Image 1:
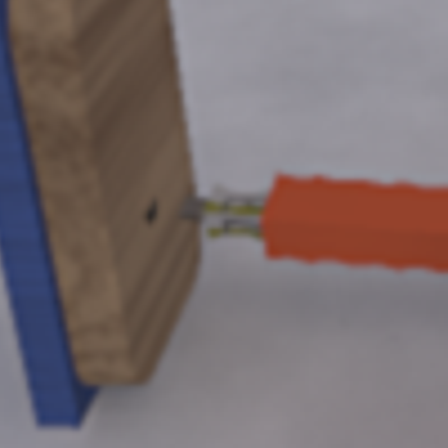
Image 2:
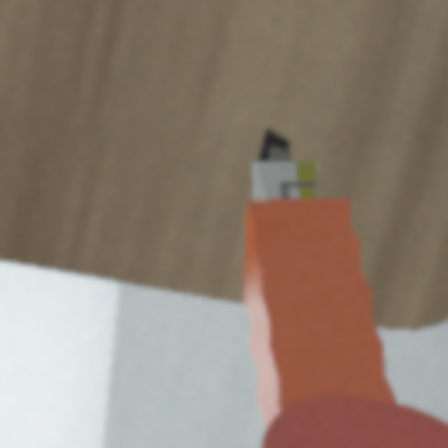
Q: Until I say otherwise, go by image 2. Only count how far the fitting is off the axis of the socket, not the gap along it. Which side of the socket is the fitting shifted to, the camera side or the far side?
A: The camera side, 1.5 mm.
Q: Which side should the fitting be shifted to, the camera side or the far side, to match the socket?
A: The far side, 1.5 mm.
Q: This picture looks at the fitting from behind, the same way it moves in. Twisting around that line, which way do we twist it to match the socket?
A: Clockwise.
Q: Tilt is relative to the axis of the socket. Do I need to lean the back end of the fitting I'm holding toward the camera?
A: Yes.
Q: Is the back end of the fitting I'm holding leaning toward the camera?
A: No.
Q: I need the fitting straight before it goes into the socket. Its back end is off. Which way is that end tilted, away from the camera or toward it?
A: Away from the camera.
